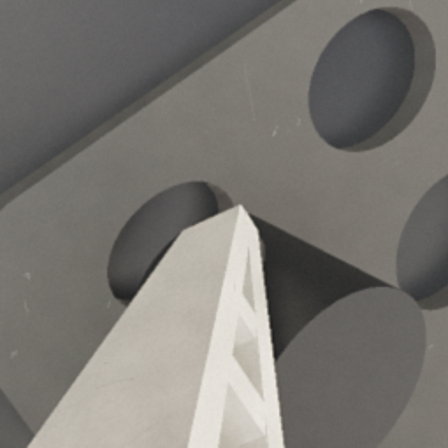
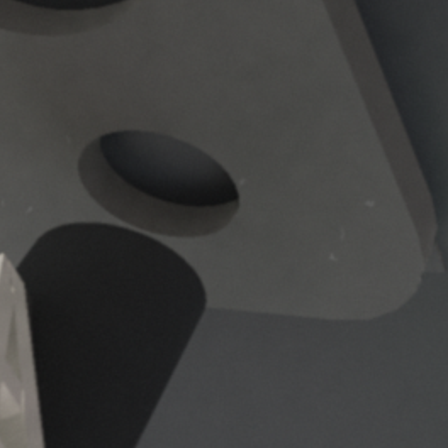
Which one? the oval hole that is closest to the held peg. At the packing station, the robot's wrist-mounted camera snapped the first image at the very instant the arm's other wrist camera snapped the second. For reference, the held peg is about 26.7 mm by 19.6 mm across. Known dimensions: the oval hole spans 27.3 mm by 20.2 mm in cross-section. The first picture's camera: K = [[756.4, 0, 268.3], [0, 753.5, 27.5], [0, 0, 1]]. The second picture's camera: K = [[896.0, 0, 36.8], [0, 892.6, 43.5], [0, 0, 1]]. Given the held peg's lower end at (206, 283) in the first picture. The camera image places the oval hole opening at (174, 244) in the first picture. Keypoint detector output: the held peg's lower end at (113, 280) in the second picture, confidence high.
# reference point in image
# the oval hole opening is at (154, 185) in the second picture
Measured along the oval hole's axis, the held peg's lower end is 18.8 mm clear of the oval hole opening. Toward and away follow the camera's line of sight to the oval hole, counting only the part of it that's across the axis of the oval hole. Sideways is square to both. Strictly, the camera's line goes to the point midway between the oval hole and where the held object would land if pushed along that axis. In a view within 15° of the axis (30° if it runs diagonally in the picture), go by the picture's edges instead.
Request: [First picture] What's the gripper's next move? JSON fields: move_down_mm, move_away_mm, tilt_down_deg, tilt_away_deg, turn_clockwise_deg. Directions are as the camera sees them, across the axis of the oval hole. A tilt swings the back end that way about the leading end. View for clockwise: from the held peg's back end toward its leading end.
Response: {"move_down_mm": -3.1, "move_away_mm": 1.9, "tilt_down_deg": -4, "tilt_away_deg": 0, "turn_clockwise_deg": 2}
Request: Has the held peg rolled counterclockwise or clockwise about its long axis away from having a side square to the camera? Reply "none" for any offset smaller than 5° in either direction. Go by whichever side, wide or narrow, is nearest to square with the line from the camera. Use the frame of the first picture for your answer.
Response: Clockwise
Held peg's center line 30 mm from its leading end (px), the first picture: (308, 361)
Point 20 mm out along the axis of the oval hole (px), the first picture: (228, 271)
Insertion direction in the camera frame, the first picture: [-0.53, 0.03, 0.85]
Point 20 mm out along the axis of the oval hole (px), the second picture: (86, 283)
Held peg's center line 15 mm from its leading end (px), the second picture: (57, 369)
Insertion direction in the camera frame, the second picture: [0.53, -0.54, 0.65]
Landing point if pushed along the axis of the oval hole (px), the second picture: (175, 187)
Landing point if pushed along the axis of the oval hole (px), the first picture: (158, 256)
